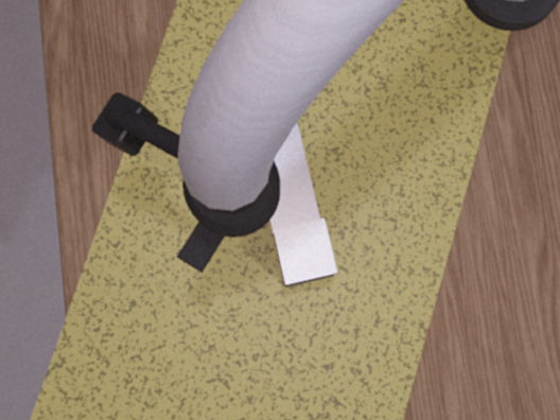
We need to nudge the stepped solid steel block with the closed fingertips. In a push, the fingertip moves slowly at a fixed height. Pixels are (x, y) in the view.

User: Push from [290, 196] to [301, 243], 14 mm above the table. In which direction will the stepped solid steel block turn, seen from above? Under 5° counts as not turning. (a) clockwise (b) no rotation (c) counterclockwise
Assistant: b
